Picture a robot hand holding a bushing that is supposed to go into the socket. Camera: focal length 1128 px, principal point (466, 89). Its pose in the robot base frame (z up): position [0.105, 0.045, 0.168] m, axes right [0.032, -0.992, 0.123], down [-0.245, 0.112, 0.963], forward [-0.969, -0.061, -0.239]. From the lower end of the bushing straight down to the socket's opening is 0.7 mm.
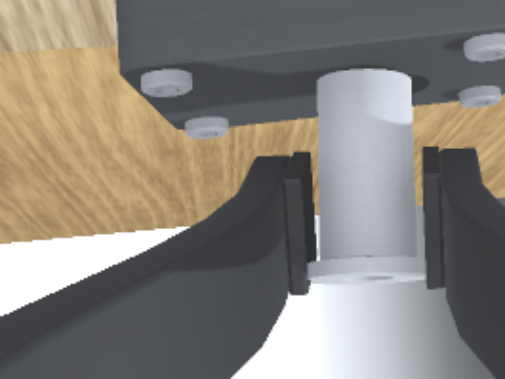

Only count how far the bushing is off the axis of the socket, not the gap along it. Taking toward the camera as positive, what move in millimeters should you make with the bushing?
-7 mm

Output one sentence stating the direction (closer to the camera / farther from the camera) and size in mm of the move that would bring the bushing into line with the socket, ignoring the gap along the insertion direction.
Move it 7 mm farther from the camera.

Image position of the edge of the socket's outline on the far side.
(380, 100)

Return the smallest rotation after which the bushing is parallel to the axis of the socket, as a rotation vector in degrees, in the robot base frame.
[4, 0, 0]

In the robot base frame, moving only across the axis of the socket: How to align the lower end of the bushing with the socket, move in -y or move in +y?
-y

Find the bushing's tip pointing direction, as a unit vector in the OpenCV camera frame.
[-0.05, -0.97, 0.25]

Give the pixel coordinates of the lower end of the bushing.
(364, 81)

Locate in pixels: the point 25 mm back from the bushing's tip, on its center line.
(368, 260)

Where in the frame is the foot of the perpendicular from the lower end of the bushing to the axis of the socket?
(379, 92)

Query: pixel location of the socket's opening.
(379, 88)

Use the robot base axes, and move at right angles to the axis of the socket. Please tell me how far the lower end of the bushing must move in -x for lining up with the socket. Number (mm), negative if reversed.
7

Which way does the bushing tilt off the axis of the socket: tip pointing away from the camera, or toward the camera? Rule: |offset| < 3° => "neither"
neither

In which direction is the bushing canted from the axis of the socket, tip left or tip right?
right

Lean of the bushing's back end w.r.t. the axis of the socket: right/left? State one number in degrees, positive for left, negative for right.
4.5

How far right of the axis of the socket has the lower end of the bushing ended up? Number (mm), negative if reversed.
-2

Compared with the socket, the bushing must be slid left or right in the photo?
Right

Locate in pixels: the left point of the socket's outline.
(328, 93)

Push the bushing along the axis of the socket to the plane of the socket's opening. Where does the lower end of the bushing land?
(363, 76)
